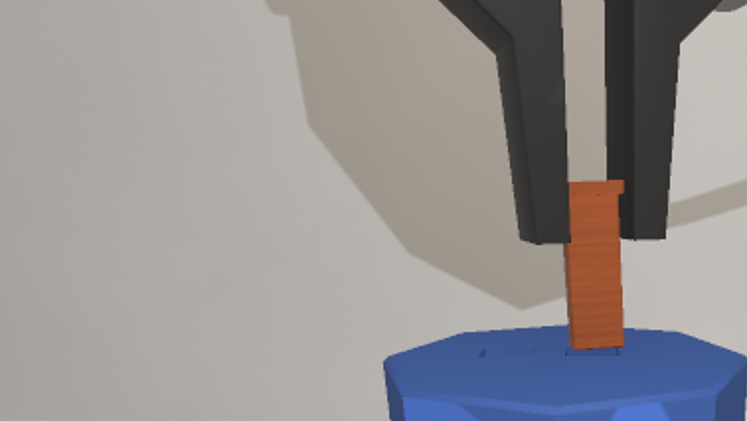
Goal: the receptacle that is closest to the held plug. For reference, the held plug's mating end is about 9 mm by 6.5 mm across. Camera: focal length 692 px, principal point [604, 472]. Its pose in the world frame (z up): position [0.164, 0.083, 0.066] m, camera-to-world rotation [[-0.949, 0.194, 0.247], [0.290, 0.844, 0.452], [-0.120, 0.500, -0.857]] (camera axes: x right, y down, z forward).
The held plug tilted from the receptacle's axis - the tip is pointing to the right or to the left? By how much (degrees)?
3 degrees right
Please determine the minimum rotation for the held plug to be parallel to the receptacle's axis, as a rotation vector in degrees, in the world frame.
[-4, 2, -3]
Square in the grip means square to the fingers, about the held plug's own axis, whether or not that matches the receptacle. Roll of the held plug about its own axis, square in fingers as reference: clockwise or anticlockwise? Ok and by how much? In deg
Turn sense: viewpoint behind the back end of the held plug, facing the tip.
7 degrees clockwise
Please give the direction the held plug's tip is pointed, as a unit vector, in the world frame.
[0.21, 0.95, 0.22]
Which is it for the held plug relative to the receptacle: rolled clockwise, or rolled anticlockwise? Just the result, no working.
anticlockwise
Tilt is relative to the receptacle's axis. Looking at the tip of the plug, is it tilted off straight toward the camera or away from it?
Toward
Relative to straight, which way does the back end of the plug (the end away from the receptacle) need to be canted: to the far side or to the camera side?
Camera side
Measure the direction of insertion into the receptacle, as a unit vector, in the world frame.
[0.27, 0.95, 0.14]
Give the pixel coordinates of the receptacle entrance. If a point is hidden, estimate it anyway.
[592, 351]
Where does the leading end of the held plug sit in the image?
[596, 347]
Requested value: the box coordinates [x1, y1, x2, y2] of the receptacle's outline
[564, 347, 619, 356]
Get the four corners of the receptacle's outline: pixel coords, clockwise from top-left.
[566, 347], [618, 347], [619, 355], [564, 356]
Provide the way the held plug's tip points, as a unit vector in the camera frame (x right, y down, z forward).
[0.05, 0.96, 0.29]
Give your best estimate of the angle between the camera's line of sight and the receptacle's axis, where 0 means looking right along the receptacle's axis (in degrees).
78
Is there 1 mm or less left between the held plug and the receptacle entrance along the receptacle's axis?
yes
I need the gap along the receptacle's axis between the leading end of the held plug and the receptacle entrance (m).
0.001
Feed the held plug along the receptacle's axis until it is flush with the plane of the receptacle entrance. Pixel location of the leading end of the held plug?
[596, 350]
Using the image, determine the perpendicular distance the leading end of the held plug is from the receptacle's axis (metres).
0.001
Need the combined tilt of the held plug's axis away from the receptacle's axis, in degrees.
6
